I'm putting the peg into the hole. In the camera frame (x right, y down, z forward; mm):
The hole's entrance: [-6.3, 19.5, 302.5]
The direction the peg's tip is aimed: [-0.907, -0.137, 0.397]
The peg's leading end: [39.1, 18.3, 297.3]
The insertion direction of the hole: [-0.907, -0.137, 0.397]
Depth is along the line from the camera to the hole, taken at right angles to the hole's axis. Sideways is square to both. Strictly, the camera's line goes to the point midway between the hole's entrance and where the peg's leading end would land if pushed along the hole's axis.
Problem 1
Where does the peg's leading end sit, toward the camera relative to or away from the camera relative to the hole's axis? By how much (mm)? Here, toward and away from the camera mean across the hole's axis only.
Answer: Away, 13 mm
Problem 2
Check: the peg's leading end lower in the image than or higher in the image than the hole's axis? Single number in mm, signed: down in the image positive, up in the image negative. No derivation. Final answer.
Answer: -9
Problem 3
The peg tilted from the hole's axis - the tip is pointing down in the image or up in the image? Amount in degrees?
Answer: 0 deg
